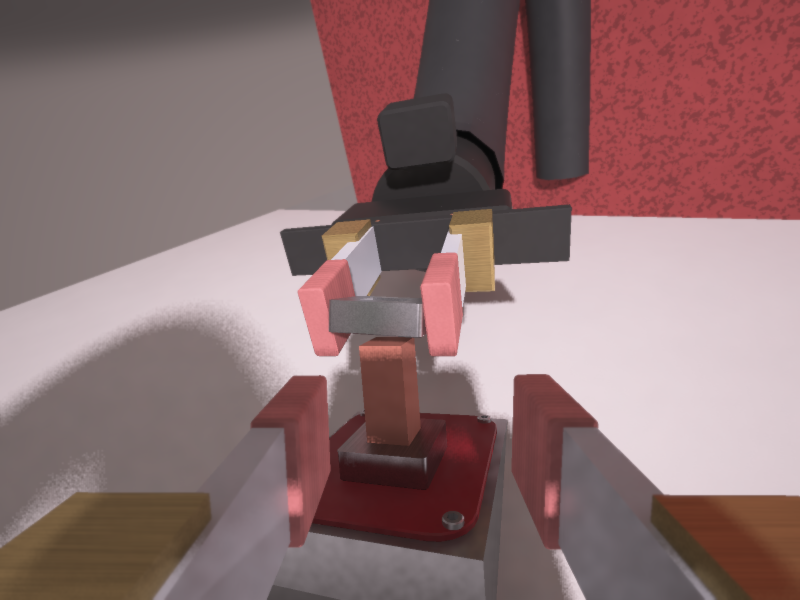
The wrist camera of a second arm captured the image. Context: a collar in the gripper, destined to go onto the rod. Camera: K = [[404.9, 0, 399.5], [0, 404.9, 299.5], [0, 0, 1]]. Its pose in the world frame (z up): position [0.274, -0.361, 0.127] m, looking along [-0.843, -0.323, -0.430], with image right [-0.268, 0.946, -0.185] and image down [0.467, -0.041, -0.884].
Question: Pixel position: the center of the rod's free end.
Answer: (387, 341)

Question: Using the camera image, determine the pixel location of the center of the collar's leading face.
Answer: (386, 329)

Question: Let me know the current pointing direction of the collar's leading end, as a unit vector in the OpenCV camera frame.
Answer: [-0.03, 1.00, 0.06]

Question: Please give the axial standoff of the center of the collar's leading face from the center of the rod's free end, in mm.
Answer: 4

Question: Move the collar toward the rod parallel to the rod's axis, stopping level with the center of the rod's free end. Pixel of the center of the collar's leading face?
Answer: (387, 341)

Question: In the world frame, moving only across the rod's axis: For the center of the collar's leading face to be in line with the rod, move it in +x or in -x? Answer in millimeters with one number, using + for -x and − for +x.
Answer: 0

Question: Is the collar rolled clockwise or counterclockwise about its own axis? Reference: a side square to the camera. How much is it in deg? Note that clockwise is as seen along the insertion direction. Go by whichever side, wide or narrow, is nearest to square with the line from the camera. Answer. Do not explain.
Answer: 16.0 deg clockwise

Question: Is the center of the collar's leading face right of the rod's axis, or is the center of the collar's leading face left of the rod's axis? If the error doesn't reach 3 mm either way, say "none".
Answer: none

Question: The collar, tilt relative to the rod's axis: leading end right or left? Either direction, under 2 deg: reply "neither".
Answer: Left

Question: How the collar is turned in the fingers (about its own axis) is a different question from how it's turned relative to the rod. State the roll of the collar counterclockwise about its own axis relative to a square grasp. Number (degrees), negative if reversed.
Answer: 0.1

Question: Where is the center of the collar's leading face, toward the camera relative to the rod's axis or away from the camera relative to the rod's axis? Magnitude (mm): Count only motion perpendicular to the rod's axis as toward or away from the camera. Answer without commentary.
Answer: 0 mm

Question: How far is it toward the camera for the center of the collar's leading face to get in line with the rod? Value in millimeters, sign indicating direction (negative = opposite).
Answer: 0

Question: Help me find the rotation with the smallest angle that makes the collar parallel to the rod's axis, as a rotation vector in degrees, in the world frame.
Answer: [5, 4, 2]

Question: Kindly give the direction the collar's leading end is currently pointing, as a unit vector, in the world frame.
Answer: [0.42, -0.09, -0.90]

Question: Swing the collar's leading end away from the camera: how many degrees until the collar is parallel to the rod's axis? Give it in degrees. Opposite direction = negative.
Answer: 1.6
